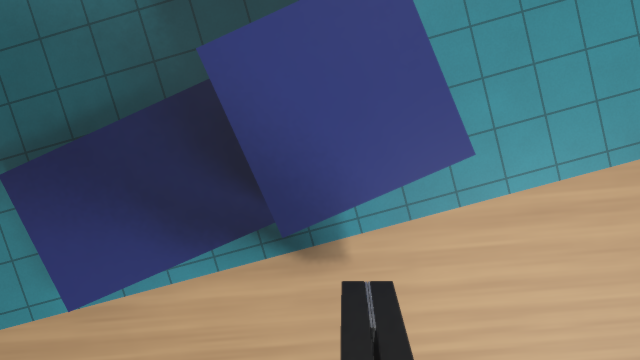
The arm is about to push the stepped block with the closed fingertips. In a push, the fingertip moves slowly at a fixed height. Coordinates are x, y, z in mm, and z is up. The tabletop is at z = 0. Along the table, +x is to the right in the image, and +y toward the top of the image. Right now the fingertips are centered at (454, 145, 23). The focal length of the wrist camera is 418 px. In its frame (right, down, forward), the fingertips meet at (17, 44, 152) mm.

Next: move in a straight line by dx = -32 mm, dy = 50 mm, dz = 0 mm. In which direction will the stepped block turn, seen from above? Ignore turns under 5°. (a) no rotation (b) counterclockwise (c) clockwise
c

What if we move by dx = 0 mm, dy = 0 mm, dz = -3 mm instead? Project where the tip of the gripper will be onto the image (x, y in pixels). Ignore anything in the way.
(365, 297)

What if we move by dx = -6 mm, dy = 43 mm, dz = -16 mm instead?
(347, 178)

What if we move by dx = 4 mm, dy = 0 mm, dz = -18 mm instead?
(370, 283)

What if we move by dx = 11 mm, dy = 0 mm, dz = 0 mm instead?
(397, 300)

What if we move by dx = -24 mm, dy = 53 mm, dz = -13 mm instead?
(300, 153)
